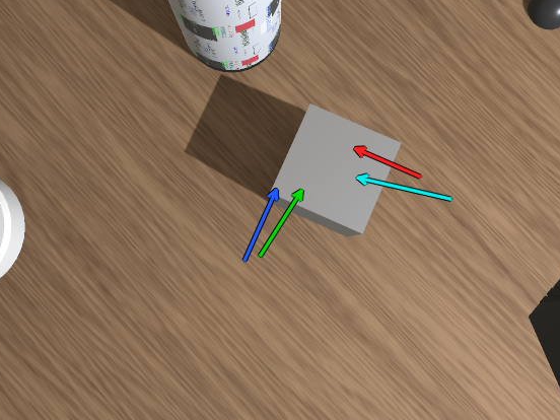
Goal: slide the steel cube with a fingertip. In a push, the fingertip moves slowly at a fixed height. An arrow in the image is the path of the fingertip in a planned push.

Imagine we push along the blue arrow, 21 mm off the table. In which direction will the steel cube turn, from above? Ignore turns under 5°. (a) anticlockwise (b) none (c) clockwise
c
